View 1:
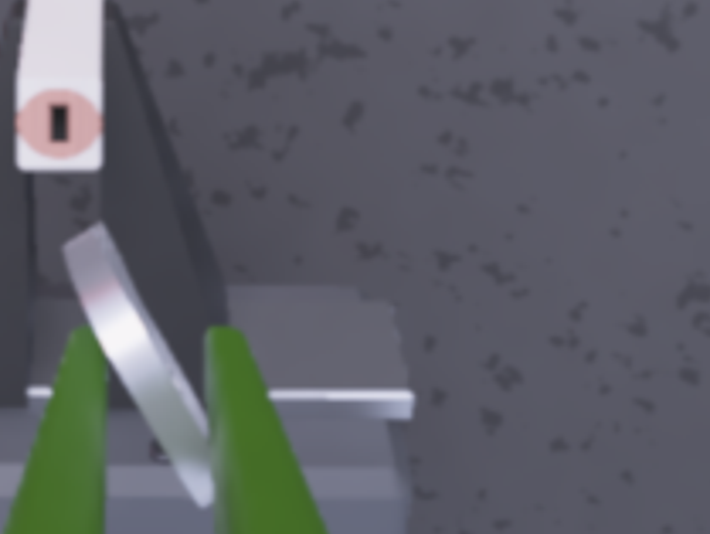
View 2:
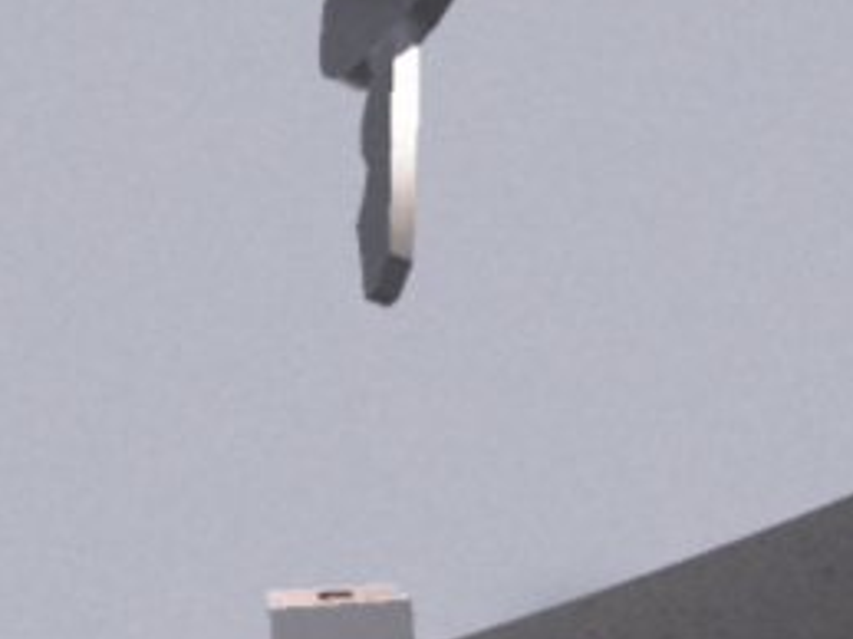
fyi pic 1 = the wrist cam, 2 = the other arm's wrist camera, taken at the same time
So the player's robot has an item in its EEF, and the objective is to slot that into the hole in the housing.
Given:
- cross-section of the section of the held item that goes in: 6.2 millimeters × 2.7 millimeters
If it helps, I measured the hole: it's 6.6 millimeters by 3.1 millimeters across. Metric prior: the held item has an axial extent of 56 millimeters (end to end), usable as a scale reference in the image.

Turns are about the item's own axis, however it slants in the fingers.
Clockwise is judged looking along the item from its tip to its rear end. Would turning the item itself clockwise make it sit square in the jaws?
no
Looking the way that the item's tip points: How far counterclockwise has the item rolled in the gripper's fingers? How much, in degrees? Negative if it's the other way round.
30
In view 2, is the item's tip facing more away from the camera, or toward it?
toward
